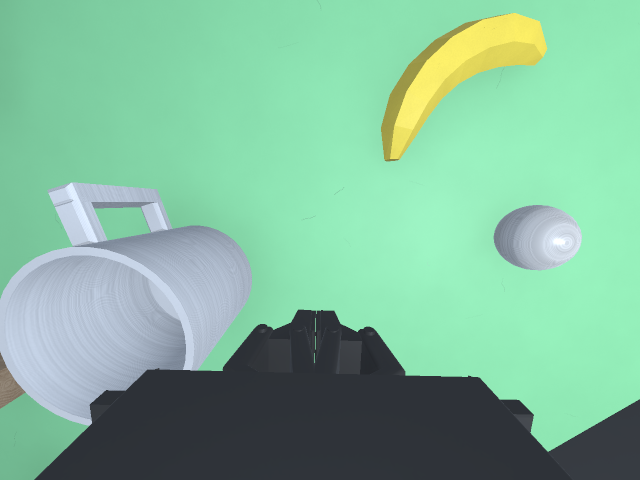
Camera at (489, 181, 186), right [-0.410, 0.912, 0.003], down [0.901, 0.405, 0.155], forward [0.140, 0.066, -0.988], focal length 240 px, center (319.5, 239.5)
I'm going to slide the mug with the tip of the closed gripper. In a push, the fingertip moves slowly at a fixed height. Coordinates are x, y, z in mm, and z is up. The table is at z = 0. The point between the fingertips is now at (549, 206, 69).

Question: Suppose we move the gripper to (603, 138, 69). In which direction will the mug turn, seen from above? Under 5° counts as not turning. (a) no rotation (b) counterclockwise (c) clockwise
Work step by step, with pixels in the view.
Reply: The push goes from (315, 328) to (158, 366).
In the view, it goes mostly left.
The center of mass is at (167, 287). Projected to the push's height, it's at (128, 308).
The push's line passes below the center of mass.
Pushing left, below the center of mass, turns it clockwise.
Answer: c

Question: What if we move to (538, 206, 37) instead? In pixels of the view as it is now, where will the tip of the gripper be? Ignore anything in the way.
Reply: (322, 288)

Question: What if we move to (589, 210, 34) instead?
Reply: (297, 353)

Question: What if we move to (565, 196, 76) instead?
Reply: (284, 355)

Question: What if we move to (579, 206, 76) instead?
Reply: (291, 384)

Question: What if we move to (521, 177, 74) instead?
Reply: (283, 260)

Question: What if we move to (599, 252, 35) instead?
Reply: (346, 388)

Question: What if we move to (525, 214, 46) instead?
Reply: (344, 279)

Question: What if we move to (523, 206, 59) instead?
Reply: (335, 278)
